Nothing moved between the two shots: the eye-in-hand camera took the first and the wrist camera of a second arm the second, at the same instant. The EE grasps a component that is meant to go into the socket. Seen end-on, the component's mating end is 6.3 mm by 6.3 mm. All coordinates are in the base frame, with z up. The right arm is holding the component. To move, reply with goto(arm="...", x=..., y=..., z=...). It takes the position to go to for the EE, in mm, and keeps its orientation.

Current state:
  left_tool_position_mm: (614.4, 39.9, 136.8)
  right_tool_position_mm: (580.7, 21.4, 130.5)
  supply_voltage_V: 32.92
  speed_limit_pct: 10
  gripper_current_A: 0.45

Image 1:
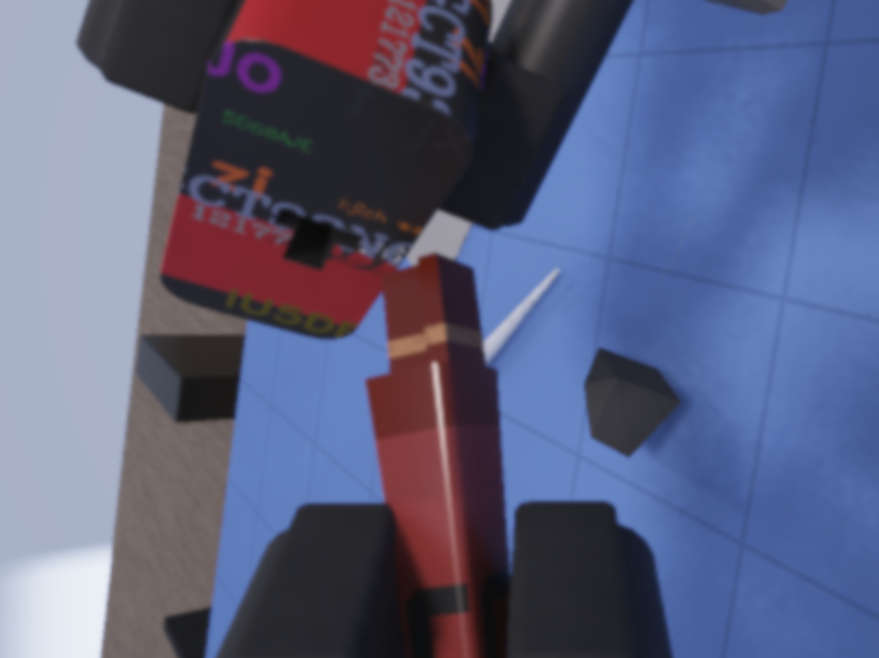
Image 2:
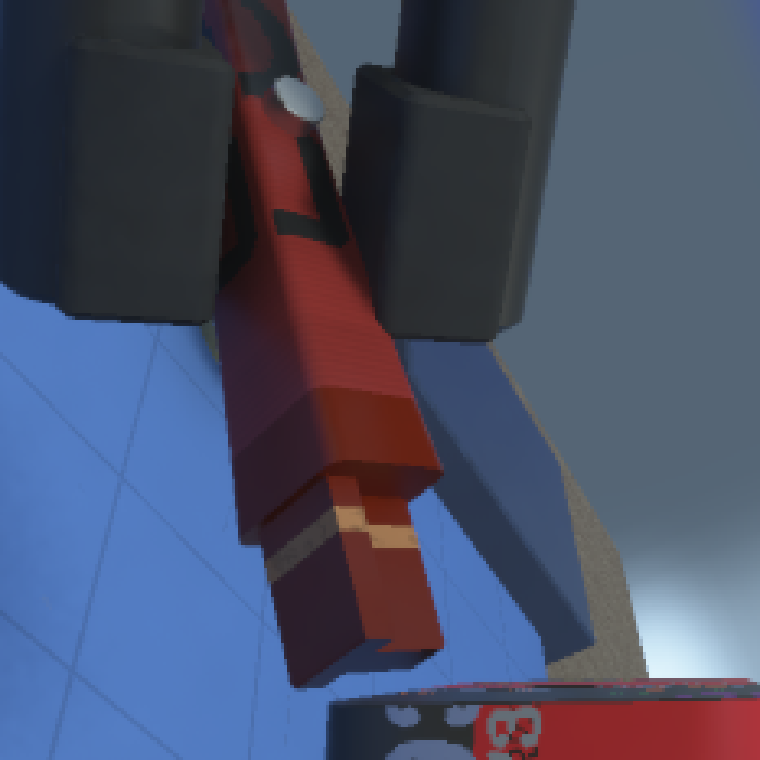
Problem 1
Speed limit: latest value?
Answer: 10%
